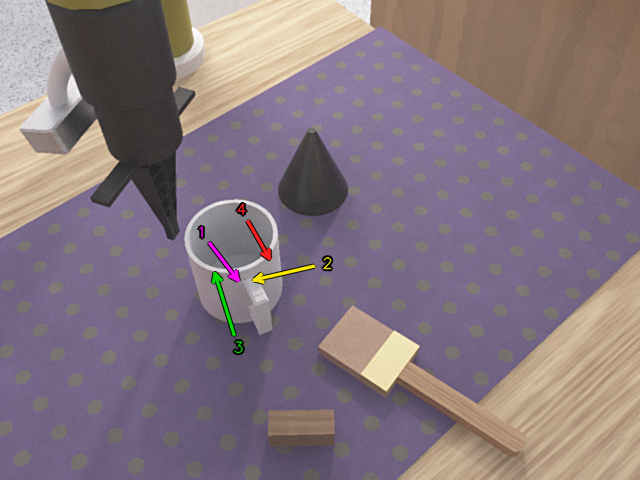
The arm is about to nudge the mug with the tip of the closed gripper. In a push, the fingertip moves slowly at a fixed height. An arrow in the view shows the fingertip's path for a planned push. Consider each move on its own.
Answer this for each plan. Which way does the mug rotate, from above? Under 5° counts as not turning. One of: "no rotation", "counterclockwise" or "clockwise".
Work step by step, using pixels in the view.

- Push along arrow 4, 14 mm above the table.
Center of mass: (239, 271)
Path: (248, 221) to (269, 258)
Looking along the push, its line passes 35 mm left of the center of mass.
Pushing on the left turns it clockwise.
Answer: clockwise

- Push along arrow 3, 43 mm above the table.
Center of mass: (239, 271)
Path: (234, 334) to (214, 273)
Looking along the push, its line passes 22 mm left of the center of mass.
Pushing on the left turns it clockwise.
Answer: clockwise
